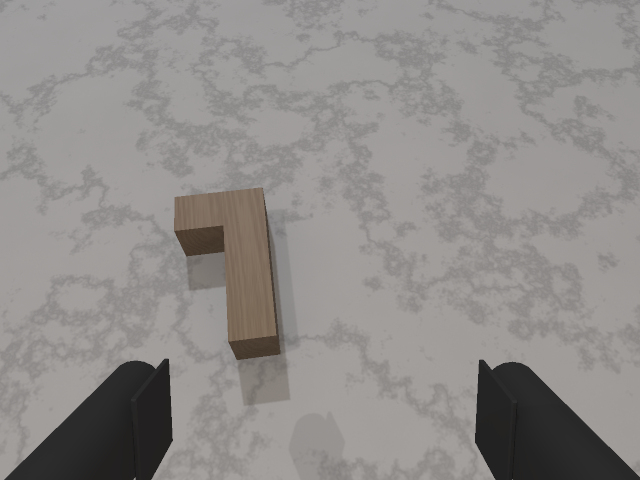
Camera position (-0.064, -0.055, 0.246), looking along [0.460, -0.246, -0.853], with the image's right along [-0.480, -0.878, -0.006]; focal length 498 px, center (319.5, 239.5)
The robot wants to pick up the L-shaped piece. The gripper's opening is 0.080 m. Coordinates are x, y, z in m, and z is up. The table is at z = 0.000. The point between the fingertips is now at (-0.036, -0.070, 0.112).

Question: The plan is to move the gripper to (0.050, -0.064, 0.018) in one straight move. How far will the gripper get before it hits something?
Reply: All the way

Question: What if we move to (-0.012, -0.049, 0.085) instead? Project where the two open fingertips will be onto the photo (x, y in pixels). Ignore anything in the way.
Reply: (105, 386) and (355, 387)

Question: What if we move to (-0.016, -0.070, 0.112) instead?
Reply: (147, 337) and (432, 337)

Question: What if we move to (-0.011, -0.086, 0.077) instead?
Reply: (214, 340) and (441, 340)

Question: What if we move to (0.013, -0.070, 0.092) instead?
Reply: (137, 286) and (370, 286)

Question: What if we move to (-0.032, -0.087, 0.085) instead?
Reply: (239, 383) and (487, 384)

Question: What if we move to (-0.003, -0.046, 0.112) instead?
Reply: (50, 334) and (333, 335)

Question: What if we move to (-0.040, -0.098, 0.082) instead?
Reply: (280, 391) and (527, 392)
